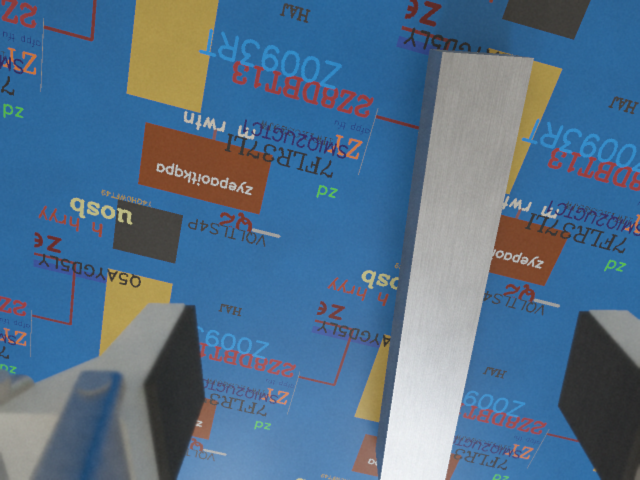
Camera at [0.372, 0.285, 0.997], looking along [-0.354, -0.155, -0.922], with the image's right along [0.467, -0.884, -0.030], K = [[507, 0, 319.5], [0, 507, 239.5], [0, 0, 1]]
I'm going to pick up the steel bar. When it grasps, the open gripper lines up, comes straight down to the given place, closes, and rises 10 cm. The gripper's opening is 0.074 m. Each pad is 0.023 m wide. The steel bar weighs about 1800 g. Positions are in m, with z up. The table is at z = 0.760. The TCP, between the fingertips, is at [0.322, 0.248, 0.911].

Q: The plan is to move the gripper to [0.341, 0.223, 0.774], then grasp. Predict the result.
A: It swings in the fingers, since they grip too far from its center of mass.

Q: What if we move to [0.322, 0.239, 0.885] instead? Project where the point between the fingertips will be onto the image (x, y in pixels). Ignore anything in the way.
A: [401, 308]

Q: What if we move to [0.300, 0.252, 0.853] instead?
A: [321, 293]

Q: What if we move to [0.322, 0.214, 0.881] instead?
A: [481, 340]

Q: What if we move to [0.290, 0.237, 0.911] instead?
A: [350, 477]

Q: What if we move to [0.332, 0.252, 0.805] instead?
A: [363, 169]

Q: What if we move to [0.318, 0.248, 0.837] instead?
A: [357, 236]

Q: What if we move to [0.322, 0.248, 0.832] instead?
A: [363, 220]

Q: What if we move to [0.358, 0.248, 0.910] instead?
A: [482, 208]
